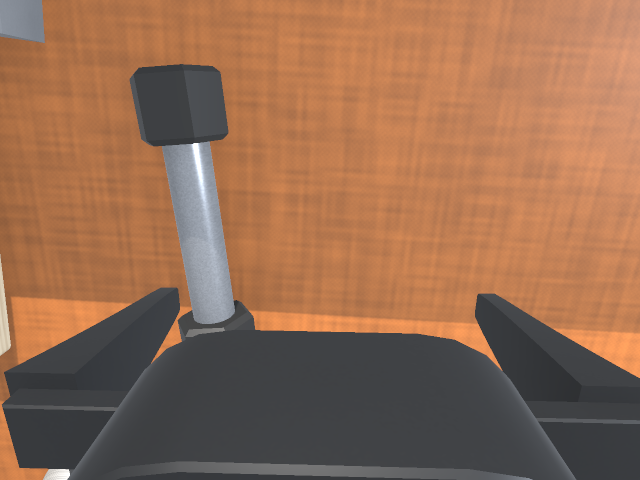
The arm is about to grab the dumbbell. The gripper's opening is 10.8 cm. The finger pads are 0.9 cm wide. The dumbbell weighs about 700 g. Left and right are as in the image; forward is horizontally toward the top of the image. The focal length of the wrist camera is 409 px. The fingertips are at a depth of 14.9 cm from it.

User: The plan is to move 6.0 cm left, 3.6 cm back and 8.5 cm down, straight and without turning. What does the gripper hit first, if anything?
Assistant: Nothing

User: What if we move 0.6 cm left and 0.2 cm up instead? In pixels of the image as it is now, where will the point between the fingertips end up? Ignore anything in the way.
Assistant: (308, 304)

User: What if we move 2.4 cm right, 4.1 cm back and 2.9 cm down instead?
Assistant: (377, 354)
